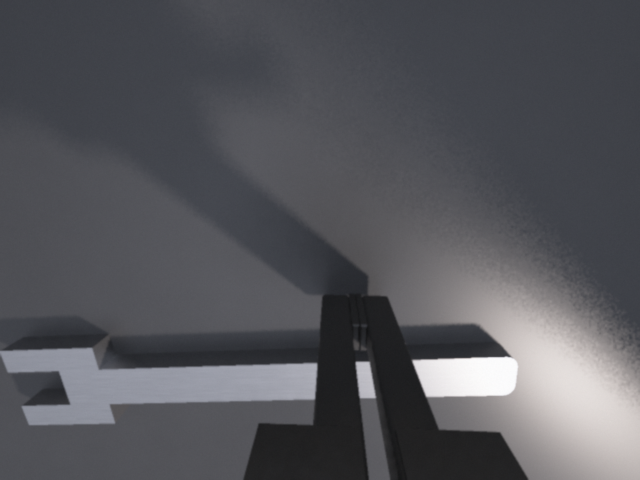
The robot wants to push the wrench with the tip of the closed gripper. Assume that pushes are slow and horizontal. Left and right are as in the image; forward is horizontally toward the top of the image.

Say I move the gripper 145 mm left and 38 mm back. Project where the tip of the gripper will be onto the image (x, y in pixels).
(35, 372)

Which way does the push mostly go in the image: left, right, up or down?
left

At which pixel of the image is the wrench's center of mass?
(234, 375)

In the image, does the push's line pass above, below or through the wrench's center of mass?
Above it

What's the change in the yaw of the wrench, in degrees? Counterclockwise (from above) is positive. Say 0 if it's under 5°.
10

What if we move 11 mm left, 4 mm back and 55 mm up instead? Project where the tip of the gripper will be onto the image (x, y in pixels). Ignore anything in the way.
(323, 425)

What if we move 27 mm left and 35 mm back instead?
(291, 374)
